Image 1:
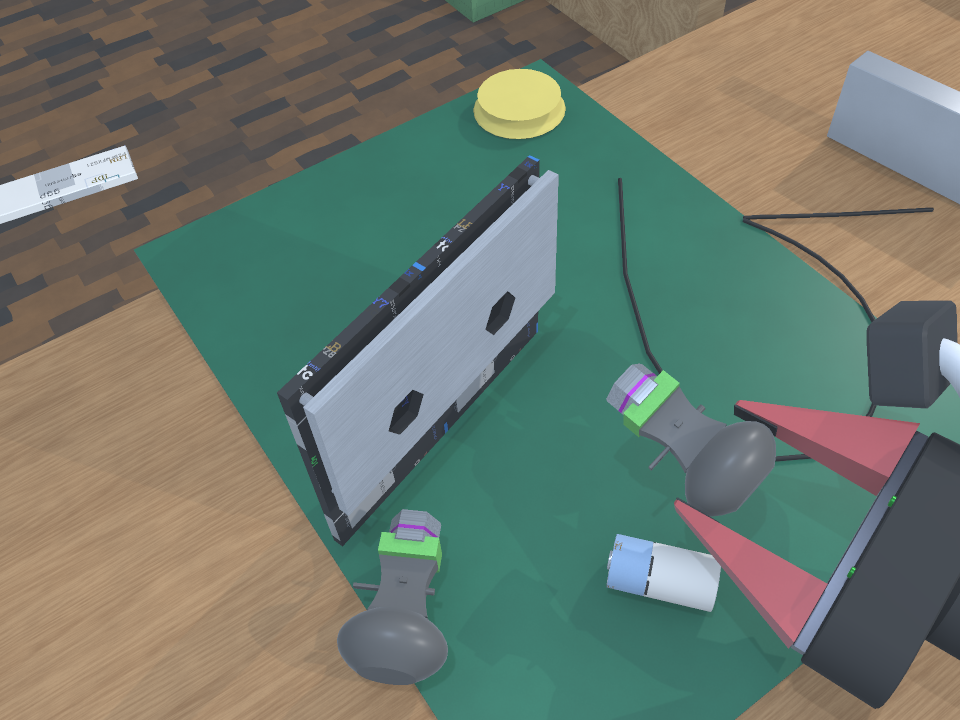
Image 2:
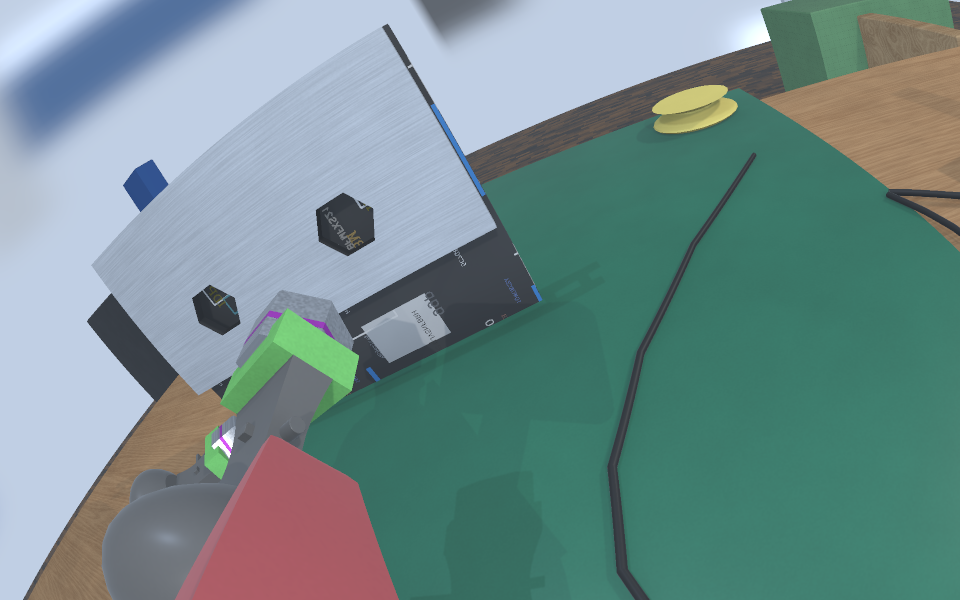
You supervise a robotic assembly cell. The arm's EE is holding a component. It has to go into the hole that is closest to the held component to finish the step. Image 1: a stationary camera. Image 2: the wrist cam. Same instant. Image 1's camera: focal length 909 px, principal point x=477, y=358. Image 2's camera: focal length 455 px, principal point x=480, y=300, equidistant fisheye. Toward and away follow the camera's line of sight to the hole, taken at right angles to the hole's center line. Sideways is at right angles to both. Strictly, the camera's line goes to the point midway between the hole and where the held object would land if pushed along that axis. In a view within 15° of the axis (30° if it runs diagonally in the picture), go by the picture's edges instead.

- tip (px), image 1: x=622, y=381
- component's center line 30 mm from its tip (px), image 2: x=270, y=429
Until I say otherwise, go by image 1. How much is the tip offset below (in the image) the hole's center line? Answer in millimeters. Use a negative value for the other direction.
0.2
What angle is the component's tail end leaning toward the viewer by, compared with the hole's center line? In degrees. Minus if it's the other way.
-2
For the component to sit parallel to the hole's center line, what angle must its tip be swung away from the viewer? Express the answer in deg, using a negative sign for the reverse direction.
2
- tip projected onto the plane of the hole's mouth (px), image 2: x=352, y=229
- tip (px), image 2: x=305, y=327
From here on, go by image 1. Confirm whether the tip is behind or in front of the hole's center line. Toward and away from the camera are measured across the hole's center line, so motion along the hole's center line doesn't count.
behind
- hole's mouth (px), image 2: x=345, y=225
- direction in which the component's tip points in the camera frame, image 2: [-0.03, -0.62, 0.78]
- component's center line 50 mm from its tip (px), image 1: x=706, y=449
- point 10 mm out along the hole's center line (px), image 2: x=340, y=234
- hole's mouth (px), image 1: x=500, y=313
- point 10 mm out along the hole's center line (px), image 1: x=516, y=322
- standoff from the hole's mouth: 71.0 mm
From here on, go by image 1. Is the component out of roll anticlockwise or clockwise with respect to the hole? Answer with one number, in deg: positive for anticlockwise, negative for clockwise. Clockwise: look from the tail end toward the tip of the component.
16
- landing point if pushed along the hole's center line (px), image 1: x=502, y=315
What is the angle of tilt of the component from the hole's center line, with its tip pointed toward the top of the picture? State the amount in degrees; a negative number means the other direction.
10
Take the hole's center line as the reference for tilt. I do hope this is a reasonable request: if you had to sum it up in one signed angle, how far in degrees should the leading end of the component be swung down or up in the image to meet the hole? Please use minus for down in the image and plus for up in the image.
-10°
